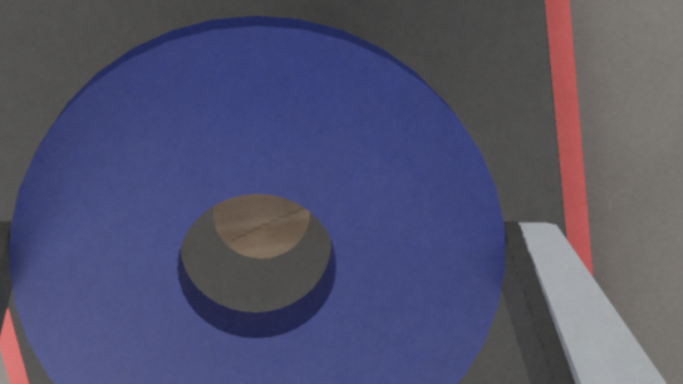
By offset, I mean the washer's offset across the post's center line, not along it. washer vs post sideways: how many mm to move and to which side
1 mm, right
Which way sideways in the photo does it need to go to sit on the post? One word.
right
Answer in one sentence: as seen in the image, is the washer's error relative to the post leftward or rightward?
Its error is leftward.
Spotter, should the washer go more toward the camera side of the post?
Yes
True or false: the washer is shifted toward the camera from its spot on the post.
False
